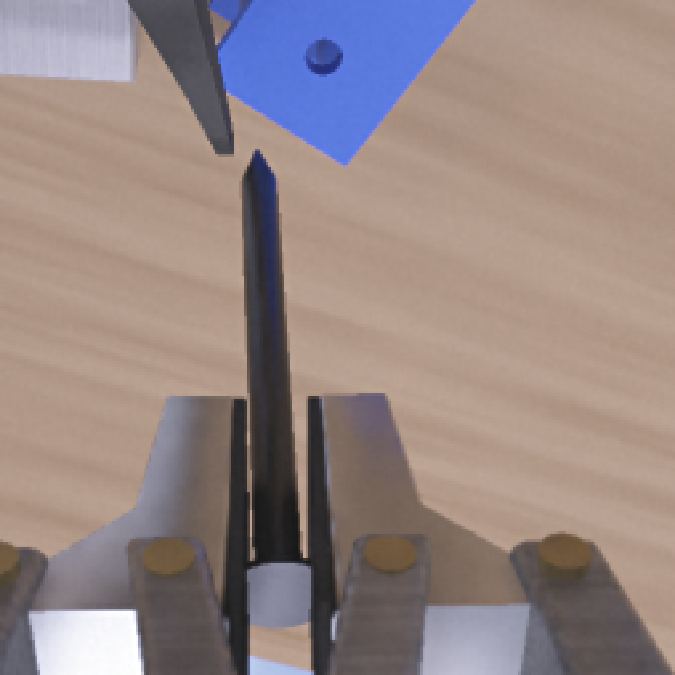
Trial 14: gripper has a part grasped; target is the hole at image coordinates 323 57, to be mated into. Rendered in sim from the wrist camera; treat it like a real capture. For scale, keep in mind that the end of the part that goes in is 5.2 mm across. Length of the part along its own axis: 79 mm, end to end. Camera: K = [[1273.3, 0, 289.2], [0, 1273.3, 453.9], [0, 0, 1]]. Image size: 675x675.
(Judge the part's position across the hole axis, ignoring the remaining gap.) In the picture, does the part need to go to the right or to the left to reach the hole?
It needs to go to the right.

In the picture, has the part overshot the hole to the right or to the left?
It has overshot to the left.

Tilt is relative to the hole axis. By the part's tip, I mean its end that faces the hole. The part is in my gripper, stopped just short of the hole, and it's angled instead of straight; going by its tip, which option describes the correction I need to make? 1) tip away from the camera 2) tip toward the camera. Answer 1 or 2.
1

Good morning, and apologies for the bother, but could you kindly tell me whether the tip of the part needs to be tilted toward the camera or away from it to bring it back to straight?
Away

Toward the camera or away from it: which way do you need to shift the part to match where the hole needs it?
Toward

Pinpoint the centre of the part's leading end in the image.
(257, 151)

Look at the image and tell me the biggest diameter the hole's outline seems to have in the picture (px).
38 px

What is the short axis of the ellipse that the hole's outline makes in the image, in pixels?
36 px

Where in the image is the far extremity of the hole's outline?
(323, 75)

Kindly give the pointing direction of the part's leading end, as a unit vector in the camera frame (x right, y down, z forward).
[-0.05, -0.74, 0.67]

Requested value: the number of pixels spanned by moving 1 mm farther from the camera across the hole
6.5

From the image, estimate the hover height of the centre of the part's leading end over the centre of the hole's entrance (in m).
0.013 m

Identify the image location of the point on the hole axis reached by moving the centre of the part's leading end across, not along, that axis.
(326, 95)

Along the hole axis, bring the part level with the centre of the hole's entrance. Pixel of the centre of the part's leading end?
(257, 111)

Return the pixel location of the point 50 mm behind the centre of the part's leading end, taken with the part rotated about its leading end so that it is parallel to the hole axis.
(256, 352)
